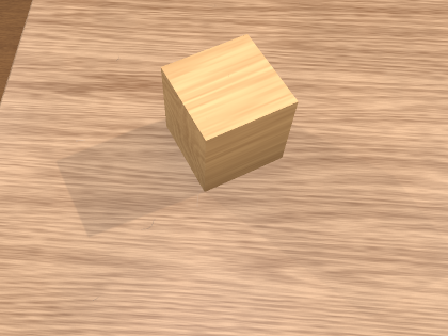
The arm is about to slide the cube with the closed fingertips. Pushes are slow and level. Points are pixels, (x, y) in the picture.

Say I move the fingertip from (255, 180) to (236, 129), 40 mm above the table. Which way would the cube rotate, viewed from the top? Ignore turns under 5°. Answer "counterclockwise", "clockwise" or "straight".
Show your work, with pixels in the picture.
In the picture, it goes mostly up.
The center of mass is at (225, 115). Projected to the push's height, it's at (226, 101).
The push's line passes through the center of mass.
Pushing up, through the center of mass, slides it with almost no turn.
Answer: straight
